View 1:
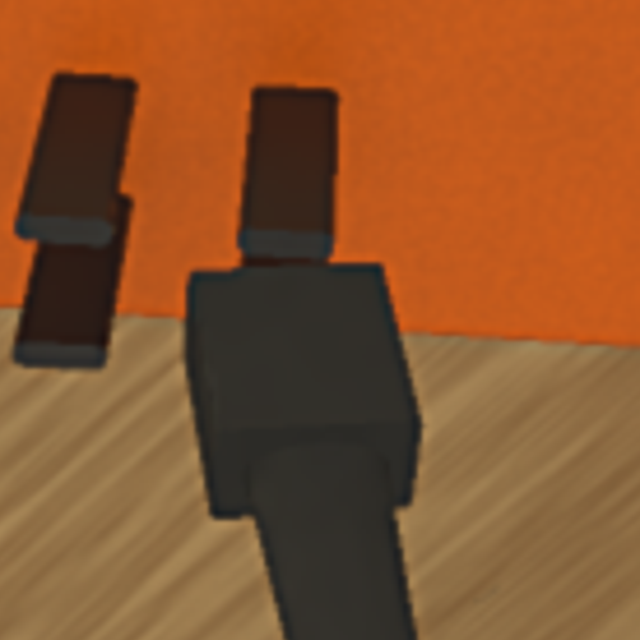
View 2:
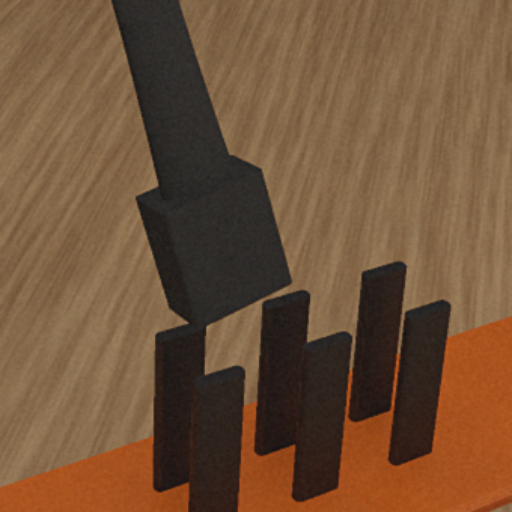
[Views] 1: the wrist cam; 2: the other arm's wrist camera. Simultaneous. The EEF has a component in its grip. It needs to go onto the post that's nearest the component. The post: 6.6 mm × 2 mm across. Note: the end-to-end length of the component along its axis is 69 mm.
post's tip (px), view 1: [285, 244]
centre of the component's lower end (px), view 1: [281, 307]
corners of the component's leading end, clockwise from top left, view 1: [187, 266], [383, 257], [372, 346], [181, 356]
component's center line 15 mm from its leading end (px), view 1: [318, 481]
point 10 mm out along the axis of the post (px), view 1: [281, 315]
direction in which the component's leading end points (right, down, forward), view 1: [-0.14, -0.63, 0.77]
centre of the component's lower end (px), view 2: [231, 296]
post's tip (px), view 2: [219, 376]
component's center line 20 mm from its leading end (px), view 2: [183, 133]
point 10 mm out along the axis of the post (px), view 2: [222, 305]
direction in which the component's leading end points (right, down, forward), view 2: [0.24, 0.91, 0.34]
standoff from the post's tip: 12 mm
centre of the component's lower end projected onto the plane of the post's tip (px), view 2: [227, 385]
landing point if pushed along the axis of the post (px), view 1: [287, 218]
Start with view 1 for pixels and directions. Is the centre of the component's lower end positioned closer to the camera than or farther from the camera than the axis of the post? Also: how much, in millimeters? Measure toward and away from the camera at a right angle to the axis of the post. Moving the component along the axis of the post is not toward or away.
2 mm closer
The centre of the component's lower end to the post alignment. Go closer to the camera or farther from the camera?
farther
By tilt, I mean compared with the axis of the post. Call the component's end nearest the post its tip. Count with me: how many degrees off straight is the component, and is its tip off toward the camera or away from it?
15 degrees, toward the camera.
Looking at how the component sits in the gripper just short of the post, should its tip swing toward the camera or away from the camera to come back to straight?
Its tip should swing 15° away from the camera.
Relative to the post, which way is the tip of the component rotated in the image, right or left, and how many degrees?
Left, 11 degrees
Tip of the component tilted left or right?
Left
